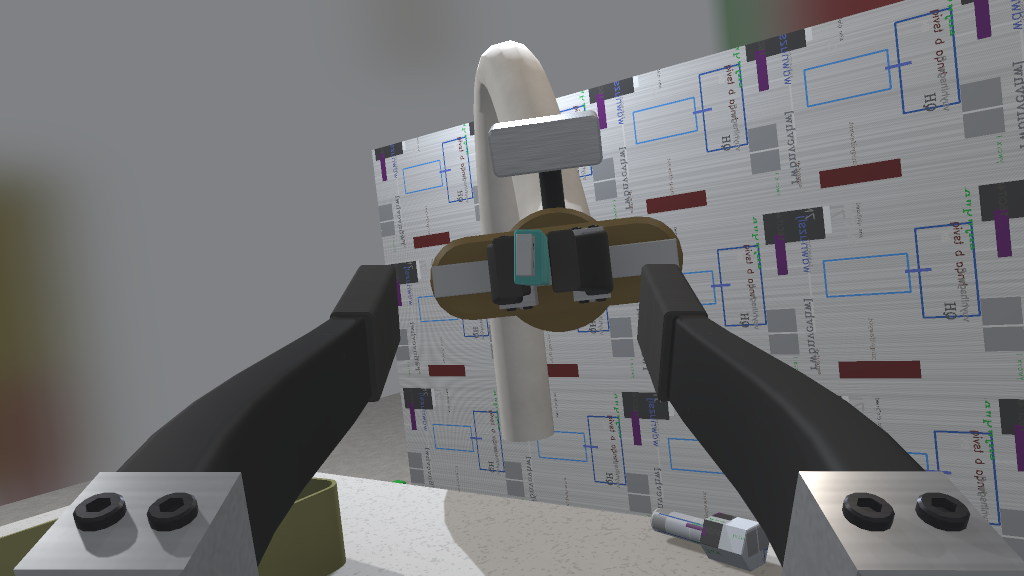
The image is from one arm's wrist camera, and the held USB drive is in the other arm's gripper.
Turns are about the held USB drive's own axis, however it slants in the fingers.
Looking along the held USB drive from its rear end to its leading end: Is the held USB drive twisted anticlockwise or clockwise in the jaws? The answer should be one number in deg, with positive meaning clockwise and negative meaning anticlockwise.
-6
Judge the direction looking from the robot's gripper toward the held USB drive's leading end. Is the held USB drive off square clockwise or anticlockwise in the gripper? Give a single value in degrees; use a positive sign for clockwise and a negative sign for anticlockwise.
-6
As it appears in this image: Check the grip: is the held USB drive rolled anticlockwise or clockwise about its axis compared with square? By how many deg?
clockwise, 6°
